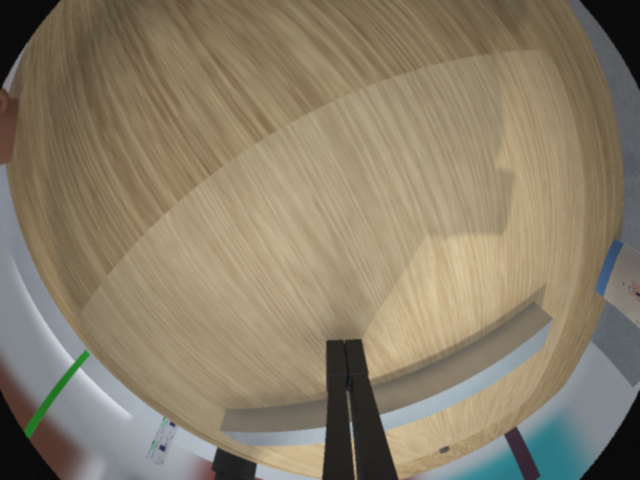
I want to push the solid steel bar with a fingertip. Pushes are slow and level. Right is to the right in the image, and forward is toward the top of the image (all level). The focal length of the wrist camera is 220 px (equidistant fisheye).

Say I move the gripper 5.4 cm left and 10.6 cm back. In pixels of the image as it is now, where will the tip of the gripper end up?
[264, 428]

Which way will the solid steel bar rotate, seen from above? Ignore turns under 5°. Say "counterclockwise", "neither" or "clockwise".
counterclockwise
